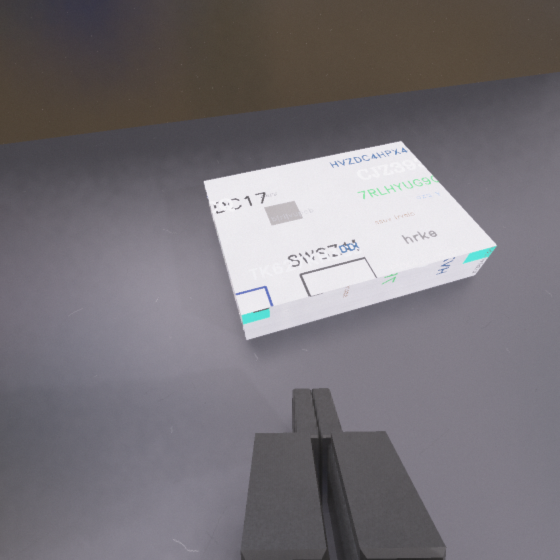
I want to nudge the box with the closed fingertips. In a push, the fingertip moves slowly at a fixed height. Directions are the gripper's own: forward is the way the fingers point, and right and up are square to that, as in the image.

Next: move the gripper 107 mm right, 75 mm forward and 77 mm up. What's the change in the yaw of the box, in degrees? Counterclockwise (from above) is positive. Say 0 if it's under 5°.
18
